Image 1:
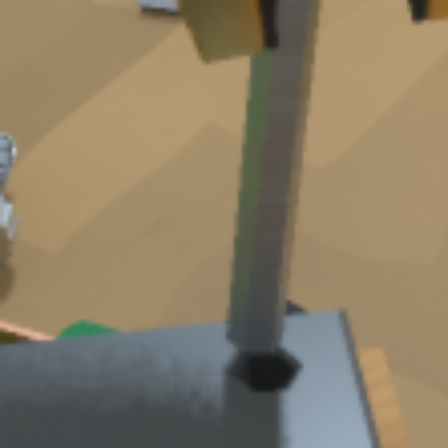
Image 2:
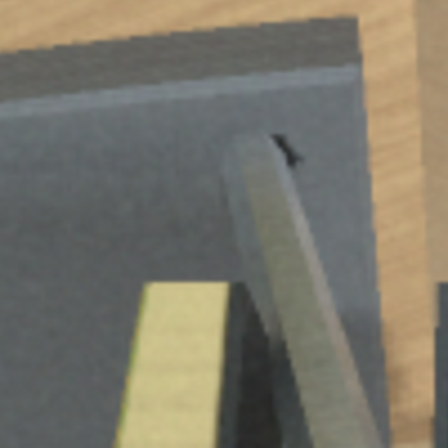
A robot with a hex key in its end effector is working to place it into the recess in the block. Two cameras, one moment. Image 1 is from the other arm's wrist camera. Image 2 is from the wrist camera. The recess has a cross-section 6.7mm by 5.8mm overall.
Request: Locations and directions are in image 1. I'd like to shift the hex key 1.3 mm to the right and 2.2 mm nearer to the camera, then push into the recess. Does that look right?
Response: Not yet. Tilt the hex key's tail end 6° to the left and 10° nearer to the camera, pivoting on its tip. Then make that move, and push it straight in.
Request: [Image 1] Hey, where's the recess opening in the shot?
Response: (266, 368)
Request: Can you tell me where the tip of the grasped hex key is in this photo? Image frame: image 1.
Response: (254, 341)
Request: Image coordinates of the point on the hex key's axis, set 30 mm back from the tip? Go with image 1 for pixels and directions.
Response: (278, 95)
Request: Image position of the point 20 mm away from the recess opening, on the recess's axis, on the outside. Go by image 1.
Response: (264, 228)
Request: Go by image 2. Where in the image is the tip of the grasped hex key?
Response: (251, 157)
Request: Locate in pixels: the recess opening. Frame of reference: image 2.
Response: (264, 166)
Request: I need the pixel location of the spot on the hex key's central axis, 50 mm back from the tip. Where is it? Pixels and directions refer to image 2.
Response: (318, 394)
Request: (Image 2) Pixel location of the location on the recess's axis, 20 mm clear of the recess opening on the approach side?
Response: (264, 274)
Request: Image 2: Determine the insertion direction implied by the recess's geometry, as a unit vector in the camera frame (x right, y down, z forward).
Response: [-0.14, -0.63, 0.76]
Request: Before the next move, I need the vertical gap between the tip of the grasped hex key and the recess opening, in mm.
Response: 2.1 mm
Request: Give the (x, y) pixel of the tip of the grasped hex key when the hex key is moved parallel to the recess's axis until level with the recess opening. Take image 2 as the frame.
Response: (252, 147)
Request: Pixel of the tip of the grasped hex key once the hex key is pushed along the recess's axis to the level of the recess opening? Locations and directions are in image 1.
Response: (254, 355)
